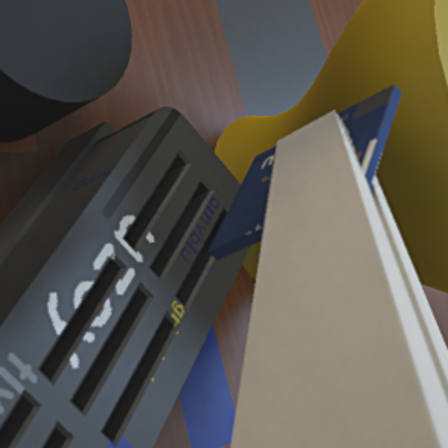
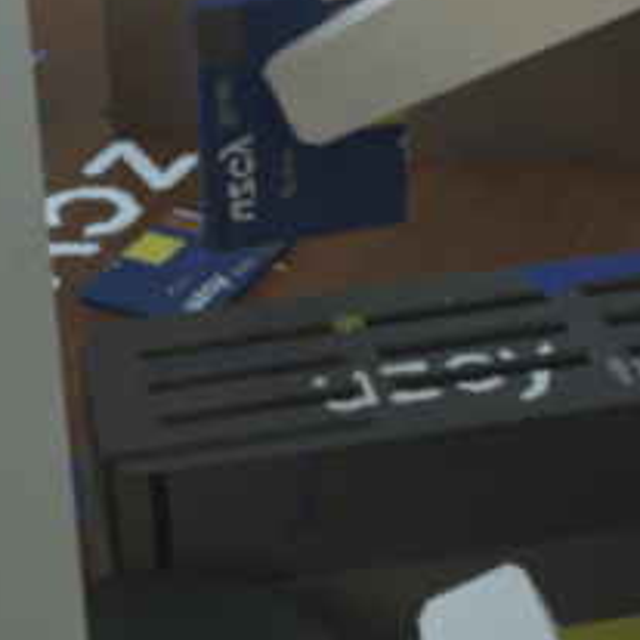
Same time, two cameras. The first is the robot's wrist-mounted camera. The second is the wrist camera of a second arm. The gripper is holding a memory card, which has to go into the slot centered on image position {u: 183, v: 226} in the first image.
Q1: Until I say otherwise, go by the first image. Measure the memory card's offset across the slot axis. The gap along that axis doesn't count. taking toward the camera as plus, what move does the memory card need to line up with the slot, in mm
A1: -8.0 mm
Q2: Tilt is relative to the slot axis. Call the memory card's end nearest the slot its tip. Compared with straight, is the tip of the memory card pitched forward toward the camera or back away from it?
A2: The tip is pitched back away from the camera.
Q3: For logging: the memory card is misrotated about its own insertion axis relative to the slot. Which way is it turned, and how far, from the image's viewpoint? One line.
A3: counterclockwise 2 degrees
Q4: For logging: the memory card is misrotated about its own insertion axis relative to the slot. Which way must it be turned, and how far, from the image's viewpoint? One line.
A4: clockwise 2 degrees
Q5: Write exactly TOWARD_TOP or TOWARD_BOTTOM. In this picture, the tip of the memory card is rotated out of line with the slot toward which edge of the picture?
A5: TOWARD_BOTTOM
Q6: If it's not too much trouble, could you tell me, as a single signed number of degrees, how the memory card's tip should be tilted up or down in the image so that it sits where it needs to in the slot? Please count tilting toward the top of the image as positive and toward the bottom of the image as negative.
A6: +3°
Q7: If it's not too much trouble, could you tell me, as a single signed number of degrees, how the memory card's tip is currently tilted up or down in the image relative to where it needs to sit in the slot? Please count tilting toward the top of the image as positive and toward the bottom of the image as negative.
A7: -3°
